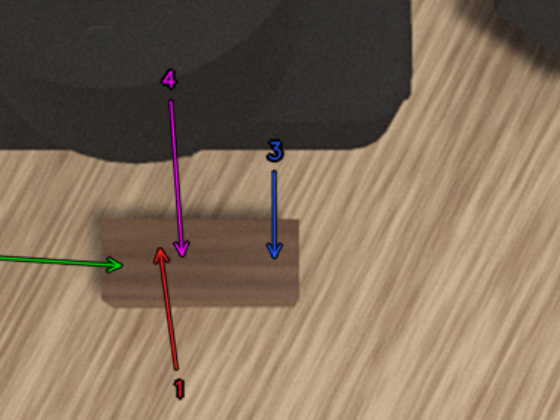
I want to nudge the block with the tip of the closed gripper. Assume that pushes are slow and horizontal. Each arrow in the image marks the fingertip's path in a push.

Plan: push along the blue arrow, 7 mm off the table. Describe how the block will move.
It slides, and turns clockwise by about 30° (seen from above).

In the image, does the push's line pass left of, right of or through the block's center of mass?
Right of it

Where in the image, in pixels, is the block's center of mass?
[202, 265]

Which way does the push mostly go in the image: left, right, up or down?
down
